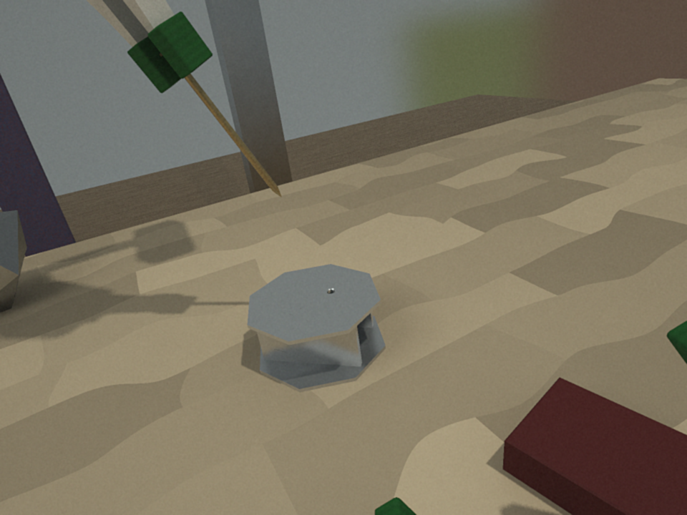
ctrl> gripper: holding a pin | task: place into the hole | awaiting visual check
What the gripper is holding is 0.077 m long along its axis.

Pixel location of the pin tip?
(281, 196)

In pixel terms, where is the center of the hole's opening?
(330, 291)

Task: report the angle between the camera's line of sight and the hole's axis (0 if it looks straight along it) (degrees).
59

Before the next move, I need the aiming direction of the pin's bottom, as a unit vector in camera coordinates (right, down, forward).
[0.52, 0.69, 0.50]

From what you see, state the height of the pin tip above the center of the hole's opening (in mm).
44

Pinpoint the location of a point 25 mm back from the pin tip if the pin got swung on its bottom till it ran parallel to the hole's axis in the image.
(270, 145)

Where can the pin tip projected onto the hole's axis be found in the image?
(316, 206)

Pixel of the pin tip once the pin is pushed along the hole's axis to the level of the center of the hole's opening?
(297, 275)

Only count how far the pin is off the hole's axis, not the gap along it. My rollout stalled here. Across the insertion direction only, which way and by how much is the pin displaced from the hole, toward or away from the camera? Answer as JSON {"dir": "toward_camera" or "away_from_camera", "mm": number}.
{"dir": "away_from_camera", "mm": 22}

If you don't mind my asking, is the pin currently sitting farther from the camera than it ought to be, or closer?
farther

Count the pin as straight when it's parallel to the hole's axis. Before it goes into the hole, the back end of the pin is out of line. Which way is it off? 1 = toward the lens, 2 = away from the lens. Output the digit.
1

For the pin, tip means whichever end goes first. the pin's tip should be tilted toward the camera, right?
yes

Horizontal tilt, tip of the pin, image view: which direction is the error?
Right

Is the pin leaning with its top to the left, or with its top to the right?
Top to the left
